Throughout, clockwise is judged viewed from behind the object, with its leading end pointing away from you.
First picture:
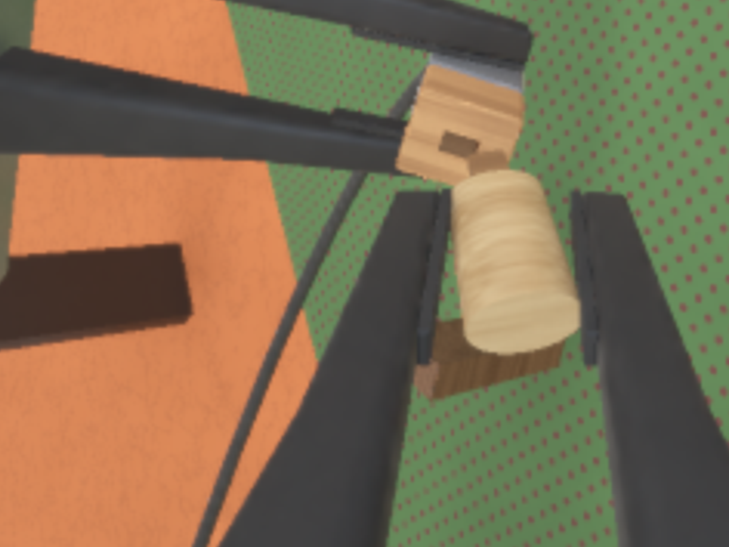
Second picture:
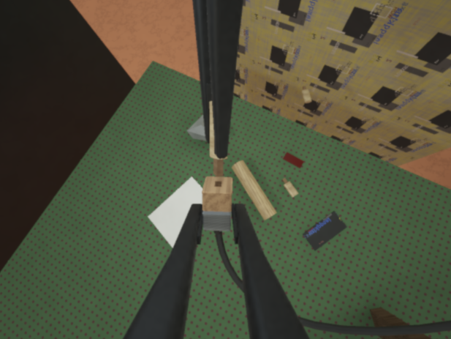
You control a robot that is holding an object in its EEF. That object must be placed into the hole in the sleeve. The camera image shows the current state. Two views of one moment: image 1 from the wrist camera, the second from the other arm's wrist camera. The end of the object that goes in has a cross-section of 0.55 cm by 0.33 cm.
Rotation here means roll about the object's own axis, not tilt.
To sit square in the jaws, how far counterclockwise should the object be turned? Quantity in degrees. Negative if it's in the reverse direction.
-5.1
